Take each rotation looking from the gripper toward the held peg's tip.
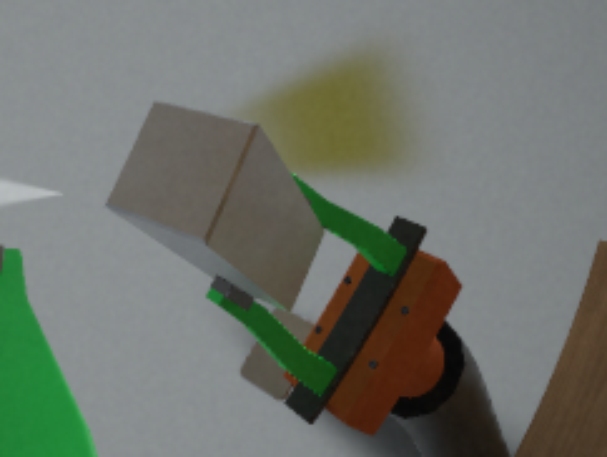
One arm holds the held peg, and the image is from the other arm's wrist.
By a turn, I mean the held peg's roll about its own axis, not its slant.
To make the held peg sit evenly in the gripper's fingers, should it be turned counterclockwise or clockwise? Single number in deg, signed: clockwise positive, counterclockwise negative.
-8

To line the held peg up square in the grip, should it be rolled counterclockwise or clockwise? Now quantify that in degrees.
counterclockwise, 8°
